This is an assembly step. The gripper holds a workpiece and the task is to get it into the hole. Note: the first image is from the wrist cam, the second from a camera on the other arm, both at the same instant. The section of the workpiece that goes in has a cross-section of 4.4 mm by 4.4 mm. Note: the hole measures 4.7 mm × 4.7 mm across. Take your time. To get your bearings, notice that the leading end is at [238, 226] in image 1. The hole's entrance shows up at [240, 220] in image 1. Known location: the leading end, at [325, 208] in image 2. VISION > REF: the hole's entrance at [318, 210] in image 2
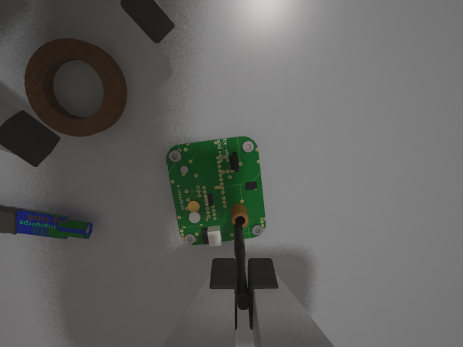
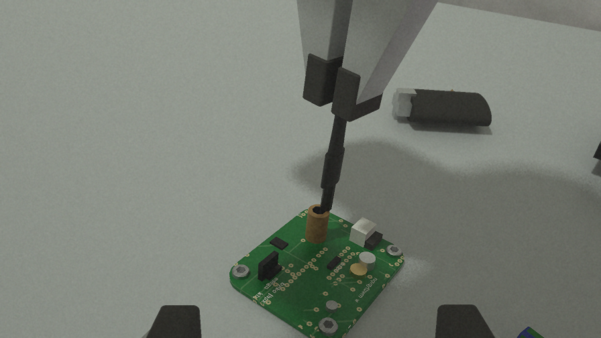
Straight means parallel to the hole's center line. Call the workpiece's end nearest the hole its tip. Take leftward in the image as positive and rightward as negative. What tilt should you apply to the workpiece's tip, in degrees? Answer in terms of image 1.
2°

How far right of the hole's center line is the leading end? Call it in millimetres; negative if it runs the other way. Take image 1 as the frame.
-1

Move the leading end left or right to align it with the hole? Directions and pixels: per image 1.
right

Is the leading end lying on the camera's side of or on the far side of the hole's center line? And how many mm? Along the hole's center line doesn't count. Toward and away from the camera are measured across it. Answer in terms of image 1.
far side, 3 mm
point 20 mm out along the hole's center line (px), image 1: [242, 239]
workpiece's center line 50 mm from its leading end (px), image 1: [242, 286]
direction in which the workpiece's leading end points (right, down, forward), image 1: [-0.01, -0.27, 0.96]
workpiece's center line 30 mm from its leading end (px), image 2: [336, 144]
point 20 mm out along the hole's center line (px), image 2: [324, 168]
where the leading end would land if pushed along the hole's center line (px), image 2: [325, 208]
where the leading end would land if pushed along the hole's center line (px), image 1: [238, 225]
